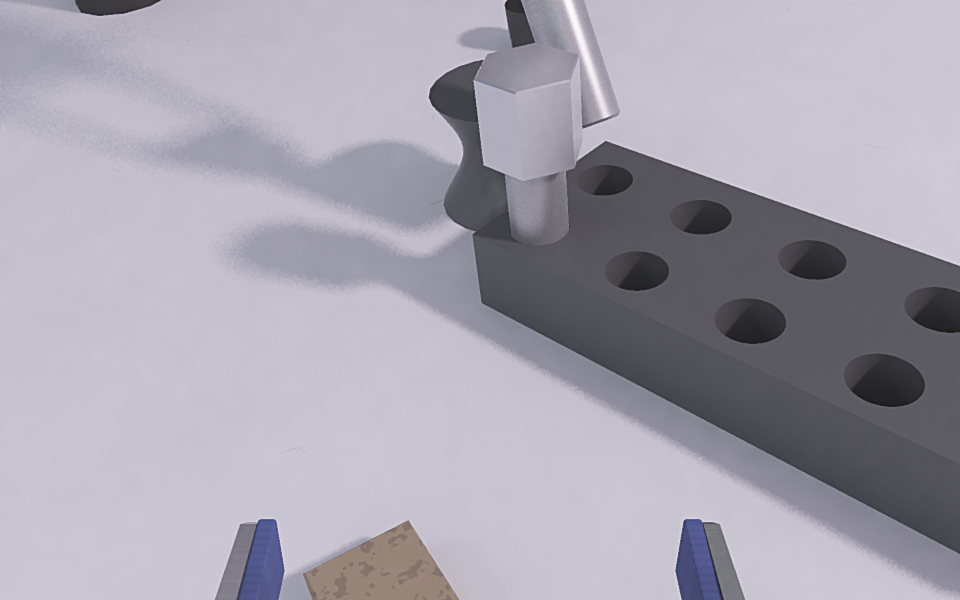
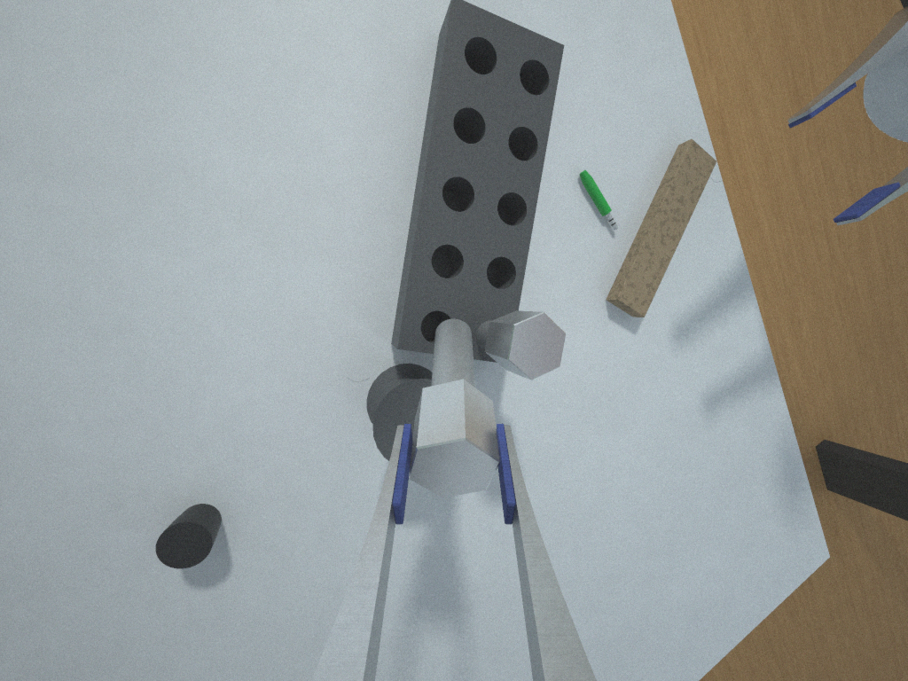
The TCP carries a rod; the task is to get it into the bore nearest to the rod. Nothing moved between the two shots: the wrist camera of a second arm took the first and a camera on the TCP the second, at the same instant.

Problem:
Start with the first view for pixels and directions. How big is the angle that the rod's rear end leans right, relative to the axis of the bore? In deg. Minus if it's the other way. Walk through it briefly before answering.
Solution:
Tip at (593,124)
30 mm back along its center line: (563,34)
If it were straight, that would be at (590,37)
The difference has a component of 27.6 px left
At about 3.21 px/mm, that's 27.6 / 3.21 = 8.6 mm
Its rear end leans asin(8.6 / 30) = 17° that way, so its tip points right
=> -17

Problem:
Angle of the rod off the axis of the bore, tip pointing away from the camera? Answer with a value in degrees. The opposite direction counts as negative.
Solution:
-28
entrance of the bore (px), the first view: (604,180)
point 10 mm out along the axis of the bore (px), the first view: (603,154)
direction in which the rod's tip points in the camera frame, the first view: [0.34, 0.93, 0.16]
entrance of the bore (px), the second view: (437,327)
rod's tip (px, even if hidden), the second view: (453,333)
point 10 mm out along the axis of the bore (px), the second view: (441,328)
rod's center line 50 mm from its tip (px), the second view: (453,399)
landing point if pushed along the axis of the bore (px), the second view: (442,330)
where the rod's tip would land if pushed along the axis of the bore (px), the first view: (595,183)
